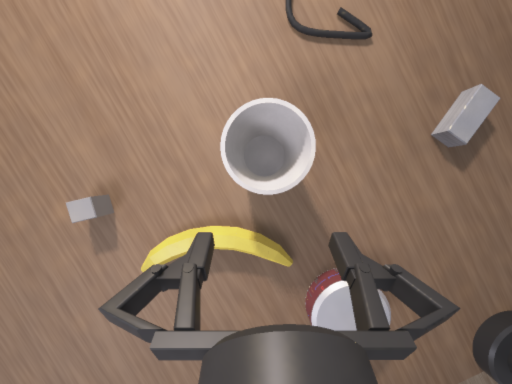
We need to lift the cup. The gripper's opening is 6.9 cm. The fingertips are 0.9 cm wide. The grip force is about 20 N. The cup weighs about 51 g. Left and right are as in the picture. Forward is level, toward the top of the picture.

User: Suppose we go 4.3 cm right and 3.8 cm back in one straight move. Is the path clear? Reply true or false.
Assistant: true
